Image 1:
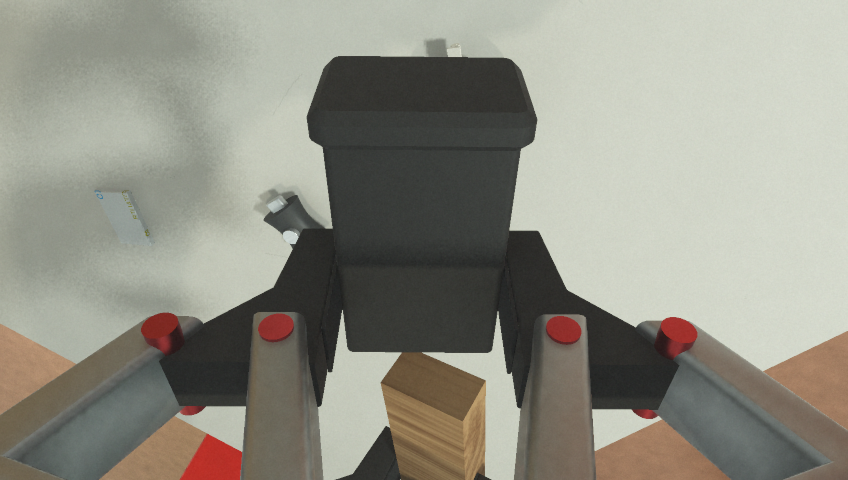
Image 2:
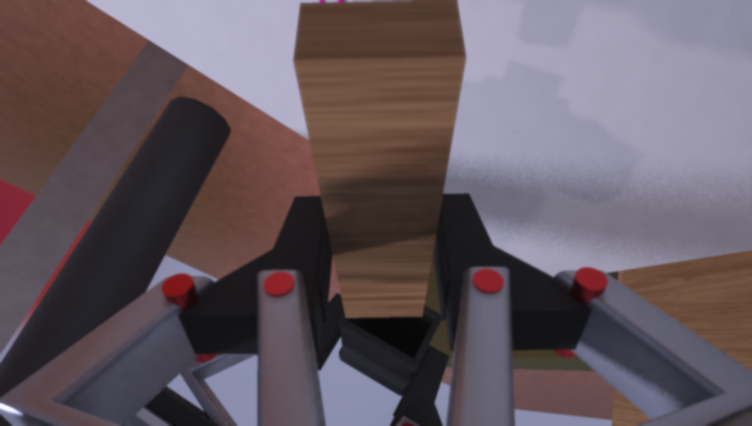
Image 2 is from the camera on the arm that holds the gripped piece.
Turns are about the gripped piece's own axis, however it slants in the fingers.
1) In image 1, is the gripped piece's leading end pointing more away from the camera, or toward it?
toward
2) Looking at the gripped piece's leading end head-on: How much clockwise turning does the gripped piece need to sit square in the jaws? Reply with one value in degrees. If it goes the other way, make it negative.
0
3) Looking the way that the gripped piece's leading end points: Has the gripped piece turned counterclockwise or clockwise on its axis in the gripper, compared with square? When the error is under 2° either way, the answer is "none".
none
